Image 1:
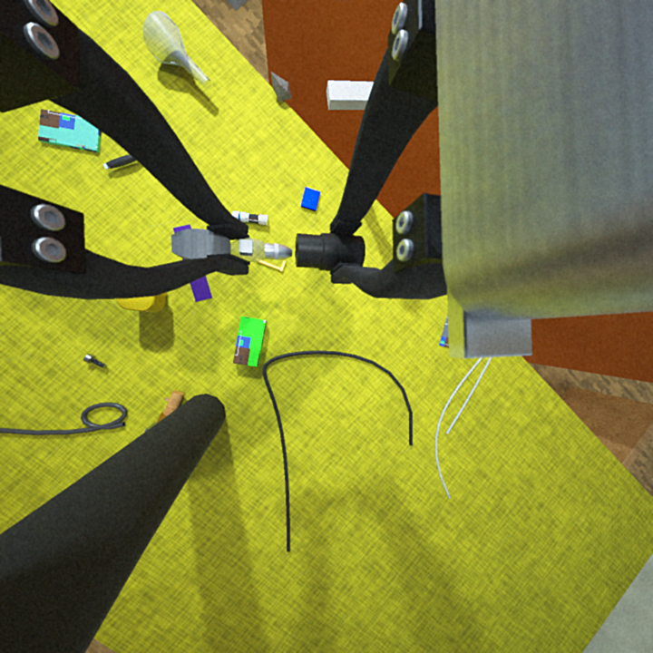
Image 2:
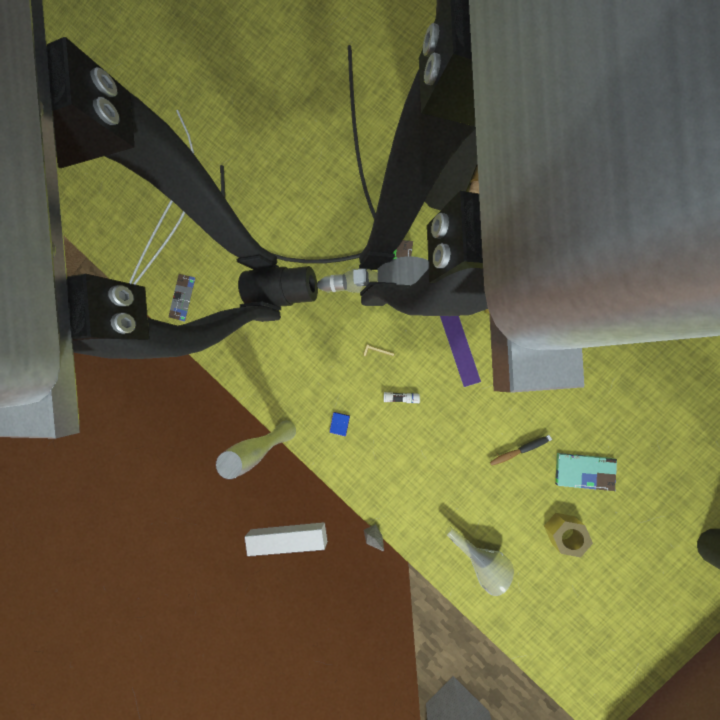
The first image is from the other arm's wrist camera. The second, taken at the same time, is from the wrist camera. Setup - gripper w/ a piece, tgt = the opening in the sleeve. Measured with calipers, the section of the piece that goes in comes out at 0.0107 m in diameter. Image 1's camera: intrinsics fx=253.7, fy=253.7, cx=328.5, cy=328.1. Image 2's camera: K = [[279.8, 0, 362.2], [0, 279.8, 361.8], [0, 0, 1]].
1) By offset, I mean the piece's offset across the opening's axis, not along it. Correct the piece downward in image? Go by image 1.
No

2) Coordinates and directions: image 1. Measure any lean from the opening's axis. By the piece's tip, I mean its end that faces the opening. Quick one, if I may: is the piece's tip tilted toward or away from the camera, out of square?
Away

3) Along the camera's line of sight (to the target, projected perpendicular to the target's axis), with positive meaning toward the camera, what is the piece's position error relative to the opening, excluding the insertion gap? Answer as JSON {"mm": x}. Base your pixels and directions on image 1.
{"mm": -5}

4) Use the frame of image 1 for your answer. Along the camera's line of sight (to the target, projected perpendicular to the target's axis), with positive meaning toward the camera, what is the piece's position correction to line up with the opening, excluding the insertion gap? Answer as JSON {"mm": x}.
{"mm": 5}
